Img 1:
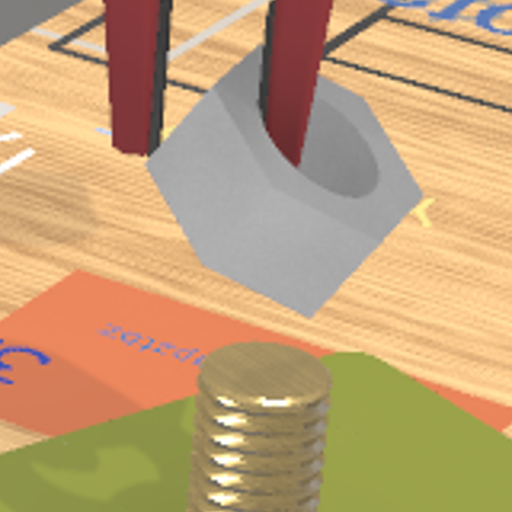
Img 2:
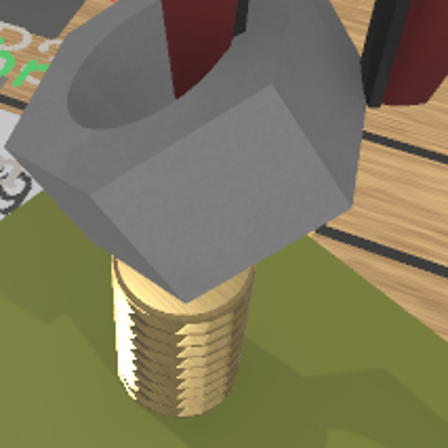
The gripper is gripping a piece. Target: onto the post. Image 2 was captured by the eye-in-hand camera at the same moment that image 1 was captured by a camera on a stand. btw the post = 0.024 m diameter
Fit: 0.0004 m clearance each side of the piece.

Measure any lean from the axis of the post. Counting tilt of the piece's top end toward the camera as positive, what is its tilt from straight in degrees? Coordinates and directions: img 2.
-6°
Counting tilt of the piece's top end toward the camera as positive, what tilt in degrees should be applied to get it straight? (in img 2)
6°
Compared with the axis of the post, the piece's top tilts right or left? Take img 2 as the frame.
left
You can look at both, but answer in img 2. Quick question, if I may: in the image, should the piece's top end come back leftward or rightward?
It should come back 32° rightward.
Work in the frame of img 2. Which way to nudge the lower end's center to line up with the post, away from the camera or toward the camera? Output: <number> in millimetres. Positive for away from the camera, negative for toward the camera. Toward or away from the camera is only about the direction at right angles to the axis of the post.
2
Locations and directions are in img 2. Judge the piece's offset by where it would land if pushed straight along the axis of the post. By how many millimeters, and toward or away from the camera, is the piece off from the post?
2 mm toward the camera.
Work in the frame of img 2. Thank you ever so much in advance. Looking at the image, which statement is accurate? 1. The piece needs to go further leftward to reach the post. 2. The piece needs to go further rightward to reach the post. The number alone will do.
1
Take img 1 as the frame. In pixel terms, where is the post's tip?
[266, 370]
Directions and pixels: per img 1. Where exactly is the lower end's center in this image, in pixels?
[250, 218]
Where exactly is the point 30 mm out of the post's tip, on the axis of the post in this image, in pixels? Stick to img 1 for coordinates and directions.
[281, 214]
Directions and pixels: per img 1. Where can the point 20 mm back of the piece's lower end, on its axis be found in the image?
[318, 143]
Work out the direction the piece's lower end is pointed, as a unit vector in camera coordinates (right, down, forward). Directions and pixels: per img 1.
[-0.58, 0.64, 0.51]
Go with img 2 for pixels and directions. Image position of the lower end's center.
[228, 161]
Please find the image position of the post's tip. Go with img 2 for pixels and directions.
[183, 253]
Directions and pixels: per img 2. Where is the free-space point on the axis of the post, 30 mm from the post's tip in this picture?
[189, 130]
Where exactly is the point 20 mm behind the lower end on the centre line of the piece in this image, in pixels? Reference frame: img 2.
[151, 56]
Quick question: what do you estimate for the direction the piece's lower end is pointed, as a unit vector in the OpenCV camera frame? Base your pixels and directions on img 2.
[0.52, 0.71, 0.47]
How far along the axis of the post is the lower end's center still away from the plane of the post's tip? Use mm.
27 mm
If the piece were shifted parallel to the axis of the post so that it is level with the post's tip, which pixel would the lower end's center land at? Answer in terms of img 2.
[217, 269]
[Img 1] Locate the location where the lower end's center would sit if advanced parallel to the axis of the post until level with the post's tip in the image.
[237, 358]
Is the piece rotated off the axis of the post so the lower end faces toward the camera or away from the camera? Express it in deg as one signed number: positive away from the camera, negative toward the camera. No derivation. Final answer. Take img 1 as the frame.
11
